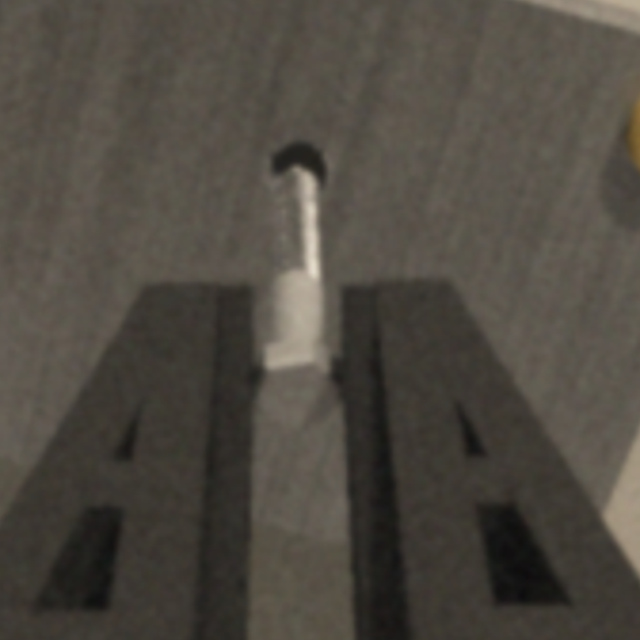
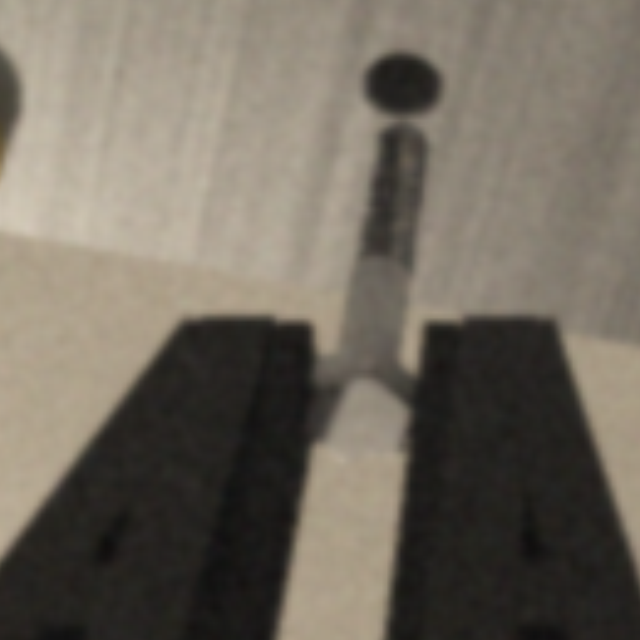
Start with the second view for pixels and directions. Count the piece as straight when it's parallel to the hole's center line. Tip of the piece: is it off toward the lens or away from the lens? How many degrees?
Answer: Away from the lens, 7°
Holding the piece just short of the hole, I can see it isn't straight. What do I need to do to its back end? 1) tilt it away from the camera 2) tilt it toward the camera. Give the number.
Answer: 1
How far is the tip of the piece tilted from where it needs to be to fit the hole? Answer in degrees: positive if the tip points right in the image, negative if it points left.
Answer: +3°
